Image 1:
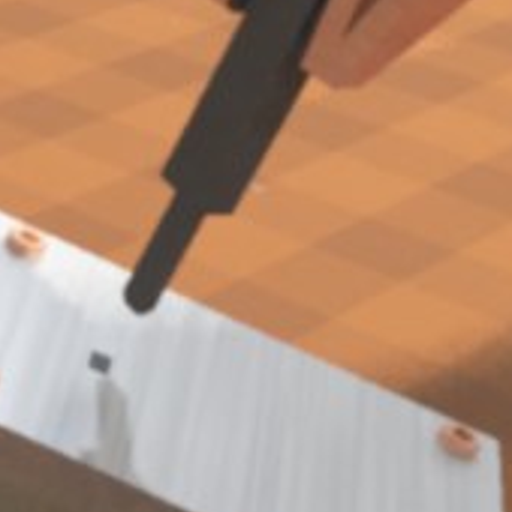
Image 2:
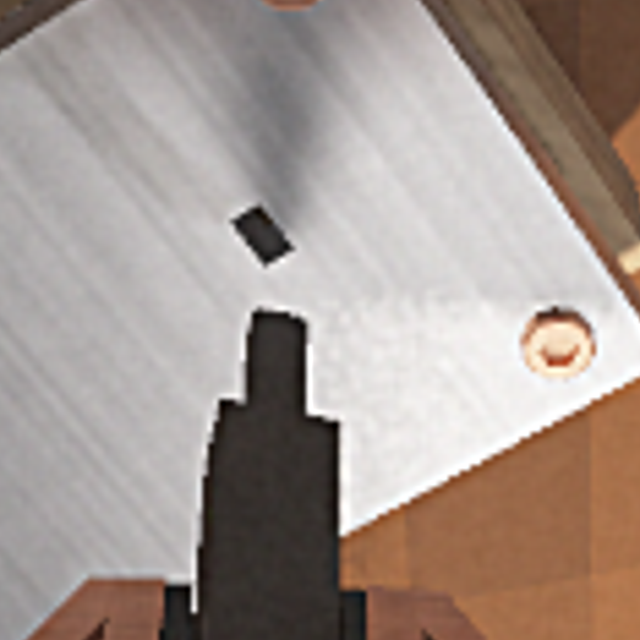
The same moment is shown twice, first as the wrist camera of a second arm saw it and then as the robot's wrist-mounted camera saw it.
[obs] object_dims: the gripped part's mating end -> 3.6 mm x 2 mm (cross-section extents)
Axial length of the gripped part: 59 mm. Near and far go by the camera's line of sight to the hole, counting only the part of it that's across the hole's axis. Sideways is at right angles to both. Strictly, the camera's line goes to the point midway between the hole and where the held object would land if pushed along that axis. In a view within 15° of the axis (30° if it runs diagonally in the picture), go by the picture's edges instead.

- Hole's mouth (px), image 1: (100, 362)

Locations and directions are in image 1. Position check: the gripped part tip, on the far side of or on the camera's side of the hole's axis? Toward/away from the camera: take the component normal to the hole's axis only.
Far side
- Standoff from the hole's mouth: 5.9 mm
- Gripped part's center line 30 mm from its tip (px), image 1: (267, 62)
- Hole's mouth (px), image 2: (262, 235)
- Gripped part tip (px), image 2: (277, 319)
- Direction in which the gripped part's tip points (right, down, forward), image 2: [0.00, -0.57, 0.82]
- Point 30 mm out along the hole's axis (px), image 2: (248, 491)

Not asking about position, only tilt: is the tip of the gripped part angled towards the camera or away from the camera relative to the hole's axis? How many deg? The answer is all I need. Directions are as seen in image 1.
0 degrees
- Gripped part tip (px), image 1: (133, 308)
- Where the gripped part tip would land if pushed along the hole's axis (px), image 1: (109, 352)
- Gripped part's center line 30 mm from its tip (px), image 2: (266, 598)
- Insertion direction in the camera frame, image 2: [0.00, -0.57, 0.82]
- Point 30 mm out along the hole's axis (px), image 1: (229, 123)
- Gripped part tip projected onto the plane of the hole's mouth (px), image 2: (279, 274)
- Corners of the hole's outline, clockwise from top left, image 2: (228, 221), (259, 203), (295, 249), (264, 267)

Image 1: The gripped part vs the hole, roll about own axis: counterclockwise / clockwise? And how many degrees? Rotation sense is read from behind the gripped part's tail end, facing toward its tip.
Counterclockwise, 44 degrees
